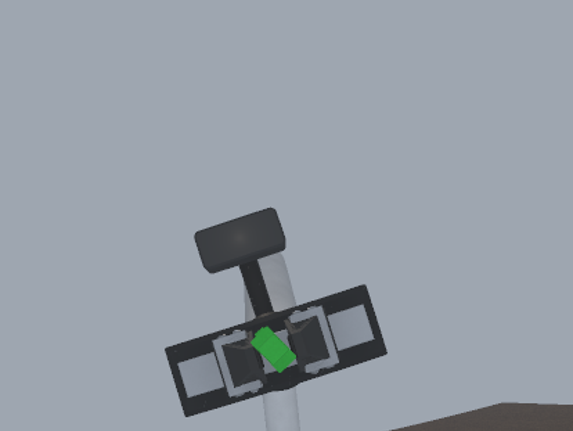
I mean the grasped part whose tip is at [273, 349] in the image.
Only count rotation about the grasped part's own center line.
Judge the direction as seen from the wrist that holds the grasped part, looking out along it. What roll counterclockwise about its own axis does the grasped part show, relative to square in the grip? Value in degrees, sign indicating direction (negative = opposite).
-26.7
